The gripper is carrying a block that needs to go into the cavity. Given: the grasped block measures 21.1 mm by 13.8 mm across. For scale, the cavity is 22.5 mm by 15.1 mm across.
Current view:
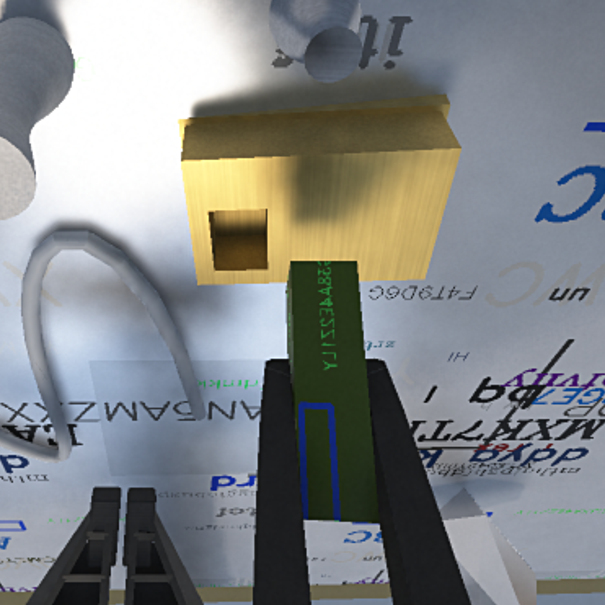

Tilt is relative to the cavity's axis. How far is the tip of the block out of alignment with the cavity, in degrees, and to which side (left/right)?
3 degrees, right
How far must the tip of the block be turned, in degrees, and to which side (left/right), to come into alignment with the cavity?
3 degrees, left
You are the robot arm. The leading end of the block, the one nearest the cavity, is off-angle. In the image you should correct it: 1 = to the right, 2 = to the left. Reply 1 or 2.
2
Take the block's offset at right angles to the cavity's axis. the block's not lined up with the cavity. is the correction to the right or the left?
to the left
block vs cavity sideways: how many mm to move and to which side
18.6 mm, left
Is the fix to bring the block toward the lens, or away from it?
Away from the lens, 6.5 mm.
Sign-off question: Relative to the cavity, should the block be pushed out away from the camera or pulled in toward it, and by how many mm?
Out away from the camera, 6.5 mm
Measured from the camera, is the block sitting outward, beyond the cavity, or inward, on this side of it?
Inward
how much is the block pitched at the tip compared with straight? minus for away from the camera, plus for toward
+24°
